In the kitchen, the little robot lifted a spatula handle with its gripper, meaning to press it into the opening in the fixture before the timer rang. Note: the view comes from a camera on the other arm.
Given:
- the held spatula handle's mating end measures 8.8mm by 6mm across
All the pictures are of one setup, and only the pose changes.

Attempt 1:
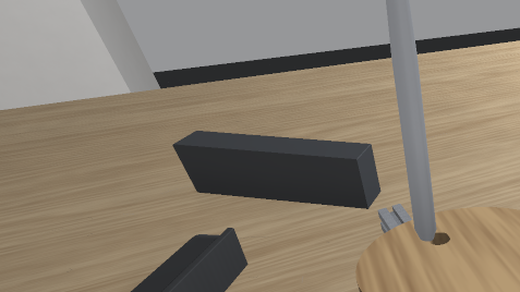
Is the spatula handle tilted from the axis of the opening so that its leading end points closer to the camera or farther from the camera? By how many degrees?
Closer, 4°

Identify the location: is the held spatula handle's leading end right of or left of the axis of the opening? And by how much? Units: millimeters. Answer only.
Left, 4.5 mm

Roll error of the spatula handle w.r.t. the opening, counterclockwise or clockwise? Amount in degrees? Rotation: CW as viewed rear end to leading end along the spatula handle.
Counterclockwise, 31°
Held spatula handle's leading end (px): (426, 239)

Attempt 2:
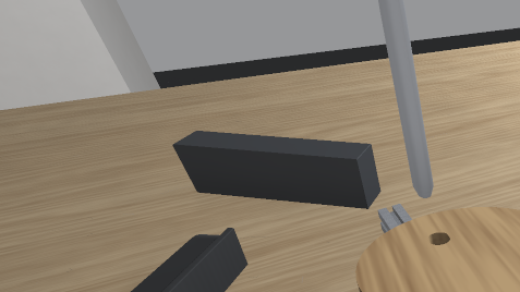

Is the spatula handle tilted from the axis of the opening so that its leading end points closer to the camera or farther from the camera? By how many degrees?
Farther, 1°

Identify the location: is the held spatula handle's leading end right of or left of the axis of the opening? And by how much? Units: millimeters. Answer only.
Left, 2.6 mm

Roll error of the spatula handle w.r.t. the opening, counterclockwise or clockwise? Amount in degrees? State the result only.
Counterclockwise, 22°
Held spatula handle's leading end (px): (424, 195)

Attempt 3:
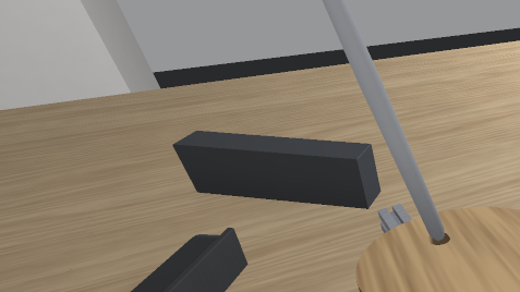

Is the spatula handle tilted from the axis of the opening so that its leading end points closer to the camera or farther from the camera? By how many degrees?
Farther, 15°

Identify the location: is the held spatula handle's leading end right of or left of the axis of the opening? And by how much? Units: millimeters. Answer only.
Right, 0.1 mm

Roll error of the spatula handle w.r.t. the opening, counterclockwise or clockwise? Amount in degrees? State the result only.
Clockwise, 3°
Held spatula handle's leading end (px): (438, 235)

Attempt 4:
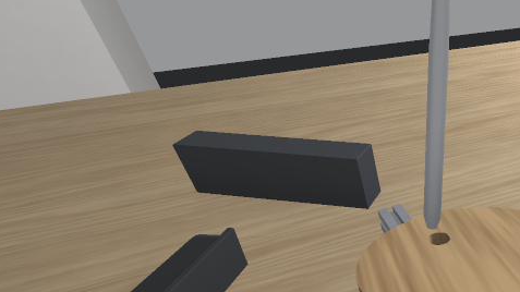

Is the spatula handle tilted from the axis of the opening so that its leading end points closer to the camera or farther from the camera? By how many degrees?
Closer, 4°

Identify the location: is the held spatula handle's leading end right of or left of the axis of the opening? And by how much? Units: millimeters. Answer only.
Left, 2.1 mm

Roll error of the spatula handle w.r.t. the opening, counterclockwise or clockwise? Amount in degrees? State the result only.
Clockwise, 1°
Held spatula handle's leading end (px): (431, 226)
